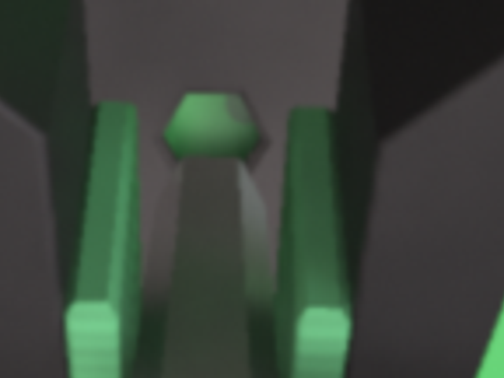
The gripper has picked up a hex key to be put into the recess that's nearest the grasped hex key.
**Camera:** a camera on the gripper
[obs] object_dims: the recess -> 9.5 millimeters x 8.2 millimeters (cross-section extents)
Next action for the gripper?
It's lined up and straight, so slide it straight in.
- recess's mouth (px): x=211, y=141
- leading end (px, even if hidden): x=210, y=201
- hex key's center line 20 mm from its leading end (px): x=207, y=291
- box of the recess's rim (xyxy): [164, 96, 260, 184]
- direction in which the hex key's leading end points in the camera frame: [0.02, -0.45, 0.89]
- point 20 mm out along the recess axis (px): x=210, y=205
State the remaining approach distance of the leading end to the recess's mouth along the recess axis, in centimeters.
Unclear when looking along the axis: roughly 1.20 to 2.50 cm. A side view would settle it.
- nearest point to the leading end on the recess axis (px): x=210, y=201
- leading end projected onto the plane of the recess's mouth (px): x=211, y=141
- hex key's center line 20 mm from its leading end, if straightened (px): x=207, y=291
